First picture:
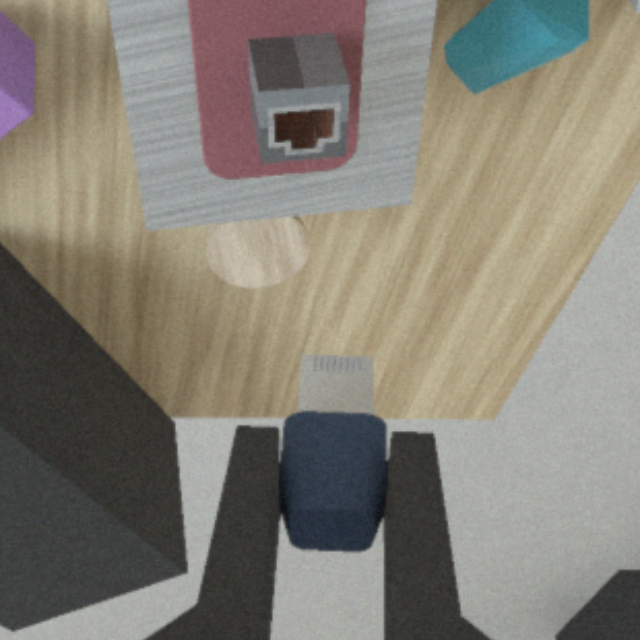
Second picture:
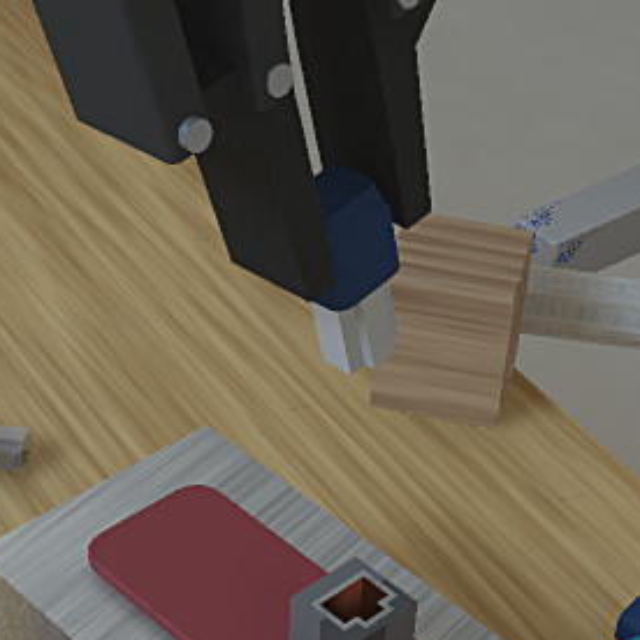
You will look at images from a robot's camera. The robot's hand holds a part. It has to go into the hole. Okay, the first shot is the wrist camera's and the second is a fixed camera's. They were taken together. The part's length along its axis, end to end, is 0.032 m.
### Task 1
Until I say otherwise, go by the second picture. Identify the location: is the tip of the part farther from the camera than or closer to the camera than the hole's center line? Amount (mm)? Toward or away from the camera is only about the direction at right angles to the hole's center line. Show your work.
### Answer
The second picture: tip at x=361, y=349, hole at x=354, y=599
The first picture: tip at x=337, y=369, hole at x=304, y=125
Let g be the gap along the axis, d the offset away from the second picture's camera, and s the offset to the right in the second picture
s ≈ -2.1 mm
In the second picture it looks 41.9 mm out along the axis: 0.71 g + 0.7 d = 41.9
In the first picture it looks 38.1 mm out along the axis: 0.61 g - 0.4 d + 0.68 s = 38.1
Solving: g = 62.5 mm, d = -3.5 mm
Final answer: Closer, 3.5 mm
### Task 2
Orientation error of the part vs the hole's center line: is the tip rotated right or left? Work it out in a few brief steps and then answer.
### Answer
Tip at x=361, y=349
30 mm back along its center line: x=331, y=202
If it were straight, that would be at x=373, y=193
The difference has a component of 41.1 px left
At about 6.44 px/mm, that's 41.1 / 6.44 = 6.4 mm
Its rear end leans asin(6.4 / 30) = 12° that way, so its tip points right
Final answer: Right
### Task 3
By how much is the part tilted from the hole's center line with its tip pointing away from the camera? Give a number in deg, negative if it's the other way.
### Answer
4
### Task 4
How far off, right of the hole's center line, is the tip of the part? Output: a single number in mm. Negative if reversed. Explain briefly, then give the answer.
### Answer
Tip at x=361, y=349, hole at x=354, y=599
Gap along the axis ≈ 62.3 mm
Pushed straight in, it lands at x=342, y=611
Its miss has a component of 10.9 px left
Scale that way ≈ 5.17 px/mm
Offset = 10.9 / 5.17 = 2.1 mm
Final answer: -2.1
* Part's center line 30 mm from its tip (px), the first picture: x=331, y=518
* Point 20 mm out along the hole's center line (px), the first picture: x=320, y=191
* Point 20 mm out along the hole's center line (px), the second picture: x=360, y=523
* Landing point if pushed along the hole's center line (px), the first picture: x=284, y=130
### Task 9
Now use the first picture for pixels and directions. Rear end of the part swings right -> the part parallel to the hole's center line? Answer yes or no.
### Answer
Yes
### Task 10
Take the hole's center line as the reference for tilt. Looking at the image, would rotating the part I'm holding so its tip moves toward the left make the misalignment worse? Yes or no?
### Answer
No
